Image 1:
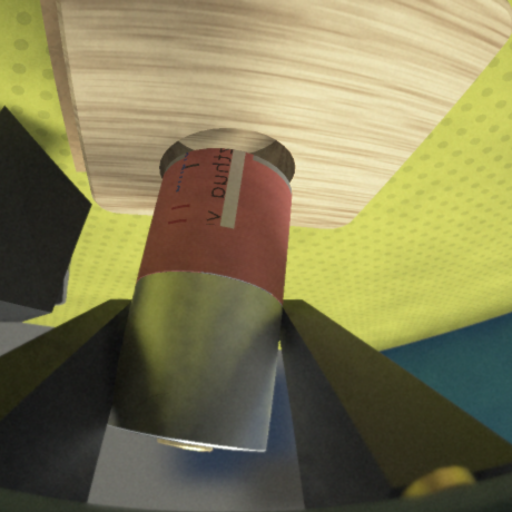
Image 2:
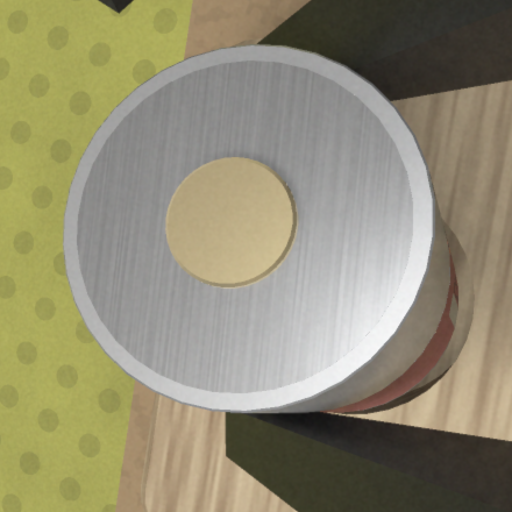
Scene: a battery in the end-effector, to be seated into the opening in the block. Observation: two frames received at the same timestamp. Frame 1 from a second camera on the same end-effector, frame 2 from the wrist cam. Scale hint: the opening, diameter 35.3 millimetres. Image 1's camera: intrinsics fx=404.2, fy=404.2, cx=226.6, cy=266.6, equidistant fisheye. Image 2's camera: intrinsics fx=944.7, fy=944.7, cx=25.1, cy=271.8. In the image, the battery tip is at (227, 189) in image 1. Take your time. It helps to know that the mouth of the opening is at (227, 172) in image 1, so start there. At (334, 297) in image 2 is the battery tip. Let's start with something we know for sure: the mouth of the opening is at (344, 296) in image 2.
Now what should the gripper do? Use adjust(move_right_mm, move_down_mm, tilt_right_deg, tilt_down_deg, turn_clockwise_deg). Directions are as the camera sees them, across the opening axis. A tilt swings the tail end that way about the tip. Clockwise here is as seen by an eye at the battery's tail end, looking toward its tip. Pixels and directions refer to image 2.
adjust(0.6, 0.1, -2, 8, 0)
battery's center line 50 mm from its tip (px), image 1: (193, 389)
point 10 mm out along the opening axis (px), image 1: (227, 205)
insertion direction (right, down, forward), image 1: [0.00, -0.93, 0.37]
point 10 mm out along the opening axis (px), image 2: (331, 299)
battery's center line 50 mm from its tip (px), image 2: (259, 243)
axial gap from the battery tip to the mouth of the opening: 4.9 mm
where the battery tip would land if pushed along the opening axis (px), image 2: (340, 296)
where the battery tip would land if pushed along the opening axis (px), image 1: (227, 173)
